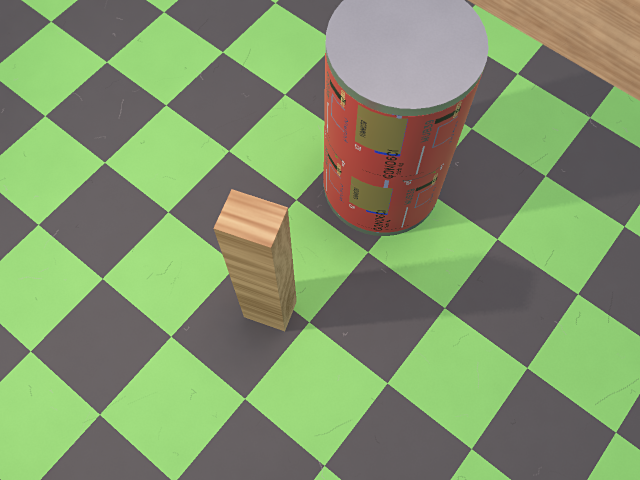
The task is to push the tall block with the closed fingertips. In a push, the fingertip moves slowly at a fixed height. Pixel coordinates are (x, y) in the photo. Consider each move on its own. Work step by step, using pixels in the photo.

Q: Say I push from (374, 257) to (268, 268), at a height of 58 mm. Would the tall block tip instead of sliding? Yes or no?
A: Center of mass: (262, 271)
The push is 58 mm up, and the edge of the base is 13 mm past the center of mass.
Tipping takes table friction over about 0.2, and most tables have more.
Answer: Yes

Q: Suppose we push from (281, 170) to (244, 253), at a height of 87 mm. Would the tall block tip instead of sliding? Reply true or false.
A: Center of mass: (262, 271)
The push is 87 mm up, and the edge of the base is 9 mm past the center of mass.
Tipping takes table friction over about 0.1, and most tables have more.
Answer: true
